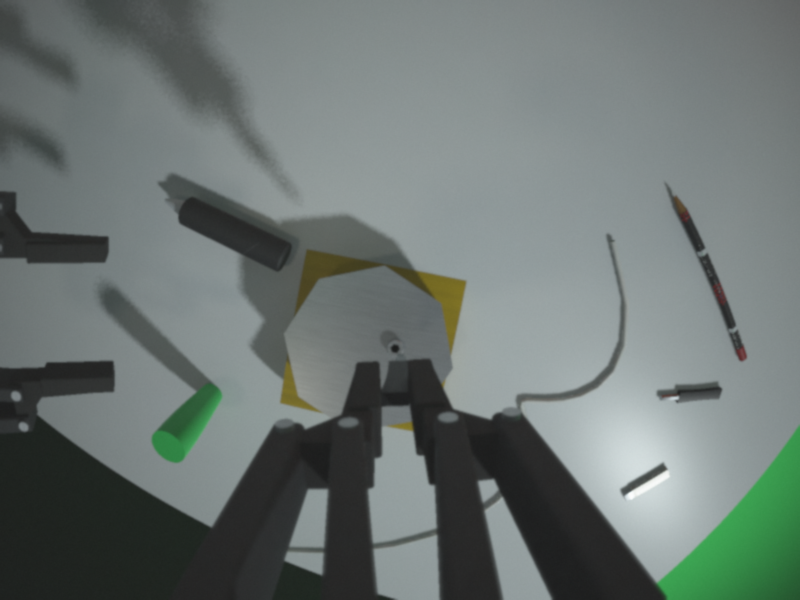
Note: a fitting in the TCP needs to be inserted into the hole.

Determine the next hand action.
Tilt the fitting's back end 3° right and 2° toward the top of the picture, pivoting on its tip. Twist it 14° clockwise, as seen from its back end. Move the fitting 2.5 mm left. Then push it straight in.
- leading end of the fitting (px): (401, 357)
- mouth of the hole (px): (395, 348)
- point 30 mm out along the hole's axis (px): (395, 360)
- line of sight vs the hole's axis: 10°
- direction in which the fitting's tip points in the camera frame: [0.07, -0.07, 1.00]
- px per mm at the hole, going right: 2.1
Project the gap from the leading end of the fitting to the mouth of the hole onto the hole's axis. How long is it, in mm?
Can't tell exactly when looking along the axis: about 20 to 42 mm. A look from the side would settle it.
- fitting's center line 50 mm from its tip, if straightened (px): (403, 388)
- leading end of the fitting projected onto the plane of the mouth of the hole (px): (400, 347)
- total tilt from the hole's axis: 3°
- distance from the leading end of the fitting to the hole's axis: 2.6 mm
